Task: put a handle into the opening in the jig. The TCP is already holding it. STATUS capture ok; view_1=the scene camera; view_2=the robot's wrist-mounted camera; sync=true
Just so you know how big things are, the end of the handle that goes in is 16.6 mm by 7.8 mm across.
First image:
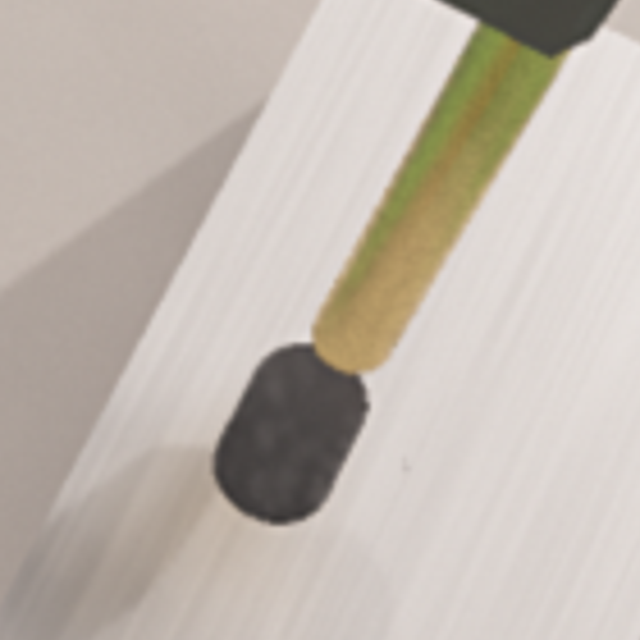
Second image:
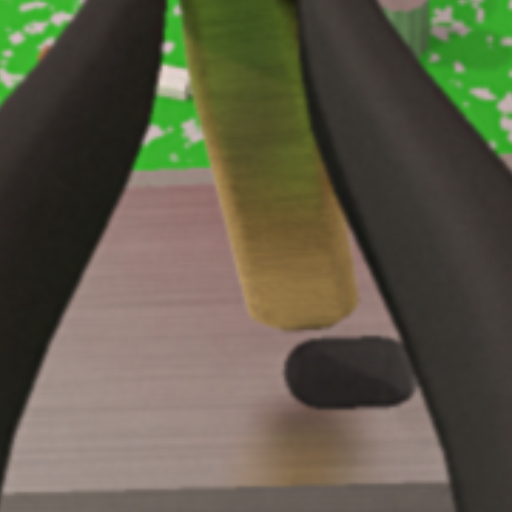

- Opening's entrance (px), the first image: [291, 432]
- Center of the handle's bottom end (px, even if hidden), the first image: [357, 325]
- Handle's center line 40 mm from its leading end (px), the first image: [497, 82]
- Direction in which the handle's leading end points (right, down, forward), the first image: [-0.09, 0.51, 0.86]
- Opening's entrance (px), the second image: [351, 371]
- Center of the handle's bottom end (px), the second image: [306, 315]
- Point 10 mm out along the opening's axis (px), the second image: [350, 330]
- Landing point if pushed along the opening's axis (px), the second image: [309, 370]
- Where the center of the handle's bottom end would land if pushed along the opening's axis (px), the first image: [321, 384]
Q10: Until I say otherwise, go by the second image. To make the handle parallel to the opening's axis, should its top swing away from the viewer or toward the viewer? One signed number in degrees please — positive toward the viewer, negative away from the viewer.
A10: -1
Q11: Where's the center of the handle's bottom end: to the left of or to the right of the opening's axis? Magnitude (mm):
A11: Left, 6 mm
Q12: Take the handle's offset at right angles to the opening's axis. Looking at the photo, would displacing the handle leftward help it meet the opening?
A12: No
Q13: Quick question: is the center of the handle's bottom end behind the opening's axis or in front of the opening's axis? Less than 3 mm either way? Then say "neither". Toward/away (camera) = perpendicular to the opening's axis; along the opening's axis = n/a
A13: neither
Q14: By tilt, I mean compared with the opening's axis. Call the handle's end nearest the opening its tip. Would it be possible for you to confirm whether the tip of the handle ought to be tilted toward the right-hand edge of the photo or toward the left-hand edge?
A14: It ought to be tilted toward the left-hand edge.
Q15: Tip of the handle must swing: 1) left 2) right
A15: 1
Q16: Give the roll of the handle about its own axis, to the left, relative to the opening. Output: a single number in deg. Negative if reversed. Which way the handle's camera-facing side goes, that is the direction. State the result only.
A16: 1
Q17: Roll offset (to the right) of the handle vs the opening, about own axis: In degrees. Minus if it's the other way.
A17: -1
